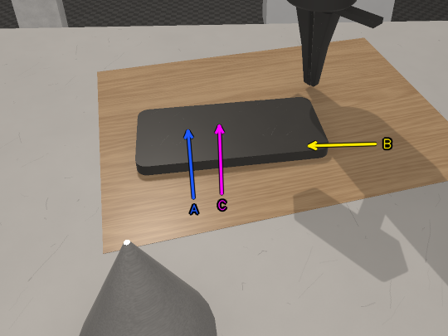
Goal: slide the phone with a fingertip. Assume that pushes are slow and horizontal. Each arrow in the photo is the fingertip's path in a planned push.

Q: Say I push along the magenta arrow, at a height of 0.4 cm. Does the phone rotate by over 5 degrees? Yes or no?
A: Yes

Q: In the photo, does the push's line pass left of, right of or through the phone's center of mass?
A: Left of it

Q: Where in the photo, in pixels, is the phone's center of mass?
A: (230, 132)

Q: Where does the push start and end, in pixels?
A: From (221, 193) to (219, 126)
